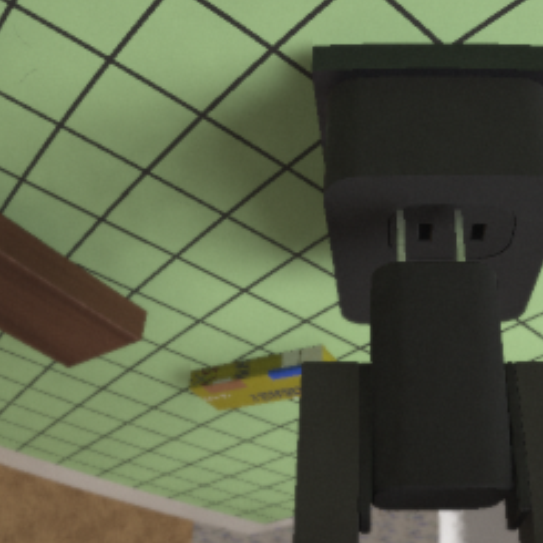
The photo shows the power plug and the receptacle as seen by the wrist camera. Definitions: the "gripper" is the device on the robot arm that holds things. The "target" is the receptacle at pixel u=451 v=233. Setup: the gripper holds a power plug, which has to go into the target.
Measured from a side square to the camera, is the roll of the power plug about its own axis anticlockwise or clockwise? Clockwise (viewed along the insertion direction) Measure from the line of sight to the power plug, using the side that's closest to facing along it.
Clockwise
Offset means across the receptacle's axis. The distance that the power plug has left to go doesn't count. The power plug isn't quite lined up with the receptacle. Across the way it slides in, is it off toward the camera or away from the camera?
toward
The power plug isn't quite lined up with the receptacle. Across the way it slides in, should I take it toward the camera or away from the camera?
away
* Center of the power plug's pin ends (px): [427, 215]
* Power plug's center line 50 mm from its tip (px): [437, 432]
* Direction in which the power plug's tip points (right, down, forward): [0.00, -0.92, 0.40]
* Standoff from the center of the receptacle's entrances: 2 mm
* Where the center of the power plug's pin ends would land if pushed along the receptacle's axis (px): [427, 209]
